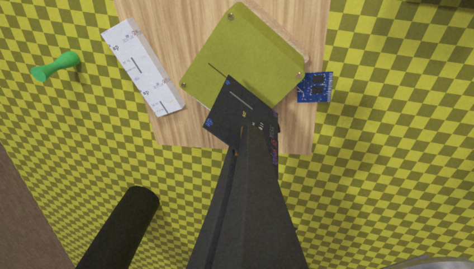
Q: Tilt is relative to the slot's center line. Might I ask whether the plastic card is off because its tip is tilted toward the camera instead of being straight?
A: No
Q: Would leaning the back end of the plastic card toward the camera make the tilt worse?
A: Yes
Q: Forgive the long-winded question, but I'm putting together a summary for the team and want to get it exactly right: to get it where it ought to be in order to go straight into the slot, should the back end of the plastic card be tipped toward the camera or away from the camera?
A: Away
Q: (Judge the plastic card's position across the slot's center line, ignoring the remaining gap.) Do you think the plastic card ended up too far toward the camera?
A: Yes
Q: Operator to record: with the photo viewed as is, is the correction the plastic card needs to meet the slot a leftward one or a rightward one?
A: Leftward
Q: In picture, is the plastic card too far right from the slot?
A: Yes
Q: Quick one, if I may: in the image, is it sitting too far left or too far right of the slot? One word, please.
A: right
